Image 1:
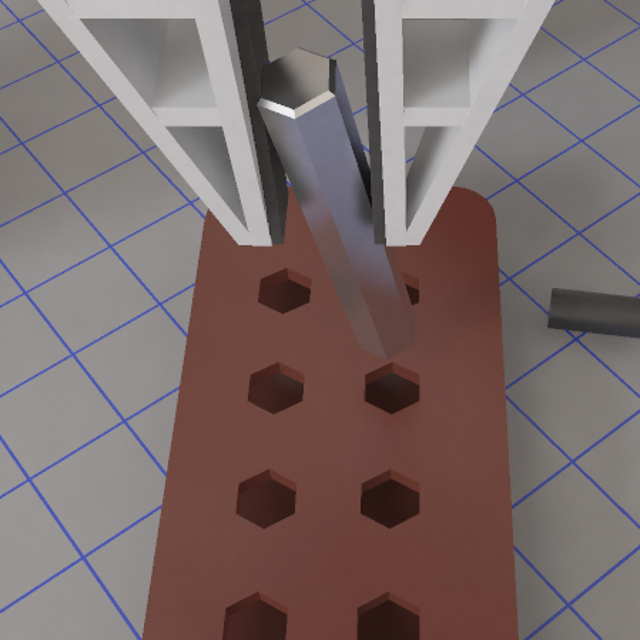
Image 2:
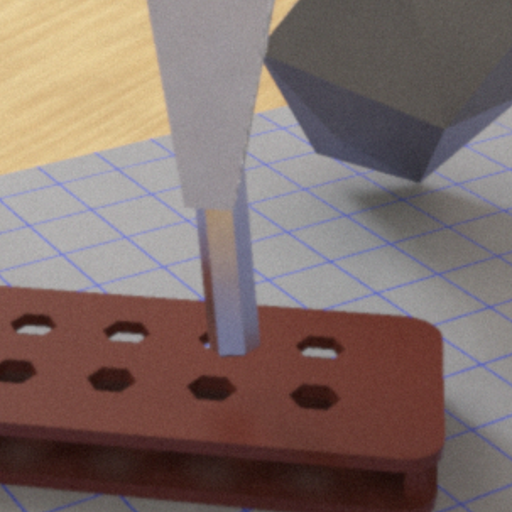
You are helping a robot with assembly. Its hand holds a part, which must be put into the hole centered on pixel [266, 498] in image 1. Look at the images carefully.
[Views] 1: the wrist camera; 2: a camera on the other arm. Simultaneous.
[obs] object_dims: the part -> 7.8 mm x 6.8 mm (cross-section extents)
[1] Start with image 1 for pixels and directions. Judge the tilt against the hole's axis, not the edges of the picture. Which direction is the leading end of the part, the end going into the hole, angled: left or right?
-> right
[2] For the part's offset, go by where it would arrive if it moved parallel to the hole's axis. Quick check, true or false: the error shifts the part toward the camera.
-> False
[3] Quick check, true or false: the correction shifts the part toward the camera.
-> True
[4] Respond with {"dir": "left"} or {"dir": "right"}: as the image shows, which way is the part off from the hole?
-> {"dir": "right"}
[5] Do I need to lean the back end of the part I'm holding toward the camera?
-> No.
